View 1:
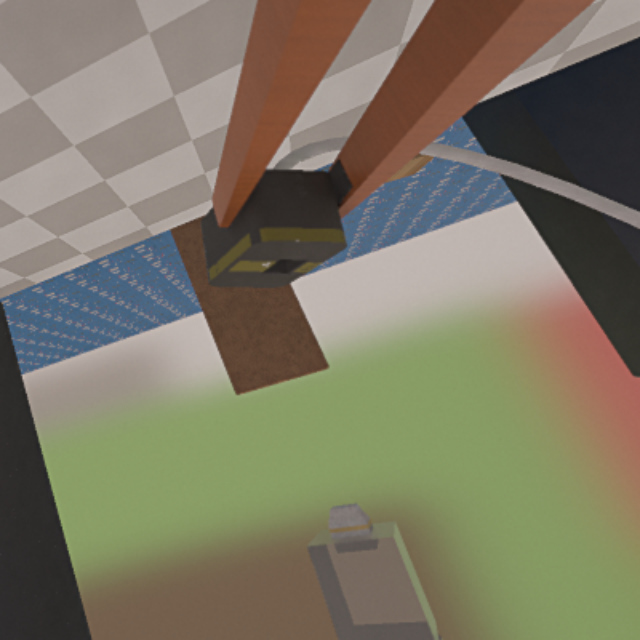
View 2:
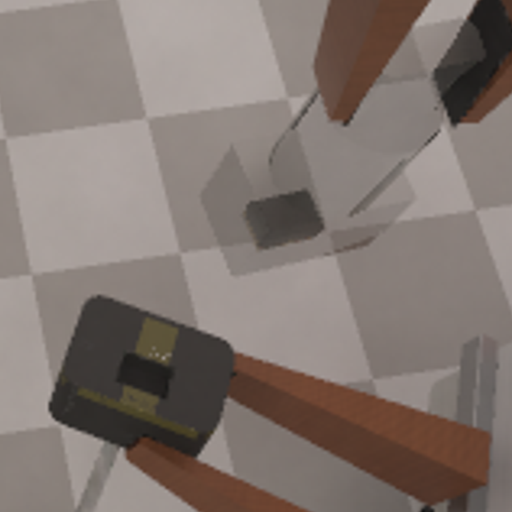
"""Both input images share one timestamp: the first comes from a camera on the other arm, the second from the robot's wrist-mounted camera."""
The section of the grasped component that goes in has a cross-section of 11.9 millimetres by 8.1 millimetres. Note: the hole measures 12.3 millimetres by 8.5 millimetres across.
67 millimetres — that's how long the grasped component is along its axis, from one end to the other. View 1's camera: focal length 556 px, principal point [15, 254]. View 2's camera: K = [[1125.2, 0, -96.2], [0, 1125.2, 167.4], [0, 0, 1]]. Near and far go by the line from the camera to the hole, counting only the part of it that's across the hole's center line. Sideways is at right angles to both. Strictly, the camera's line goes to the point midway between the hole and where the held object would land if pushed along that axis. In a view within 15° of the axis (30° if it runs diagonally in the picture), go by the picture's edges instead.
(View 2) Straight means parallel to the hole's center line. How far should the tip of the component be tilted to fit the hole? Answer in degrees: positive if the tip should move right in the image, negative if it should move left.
+5°

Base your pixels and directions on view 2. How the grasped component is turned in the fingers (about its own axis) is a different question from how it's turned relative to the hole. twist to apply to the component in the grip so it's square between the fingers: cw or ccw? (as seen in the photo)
cw

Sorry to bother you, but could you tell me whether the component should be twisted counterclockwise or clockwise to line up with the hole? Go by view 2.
Clockwise

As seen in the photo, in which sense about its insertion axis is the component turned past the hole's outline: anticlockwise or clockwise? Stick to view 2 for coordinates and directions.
anticlockwise

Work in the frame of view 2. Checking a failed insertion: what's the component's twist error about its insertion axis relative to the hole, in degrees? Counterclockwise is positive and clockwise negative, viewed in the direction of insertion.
37°

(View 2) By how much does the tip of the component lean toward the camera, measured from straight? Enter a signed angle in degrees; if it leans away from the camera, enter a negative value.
-9°

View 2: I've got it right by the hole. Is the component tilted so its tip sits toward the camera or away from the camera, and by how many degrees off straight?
Tip away from the camera, 9°

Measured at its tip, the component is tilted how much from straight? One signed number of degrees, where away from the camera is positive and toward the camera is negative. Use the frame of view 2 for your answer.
+9°

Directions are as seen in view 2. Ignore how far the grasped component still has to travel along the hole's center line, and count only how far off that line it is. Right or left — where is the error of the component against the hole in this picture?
Right

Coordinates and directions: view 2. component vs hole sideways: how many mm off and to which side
9.4 mm, right

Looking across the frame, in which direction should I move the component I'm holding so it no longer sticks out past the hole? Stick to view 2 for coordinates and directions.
To the left.
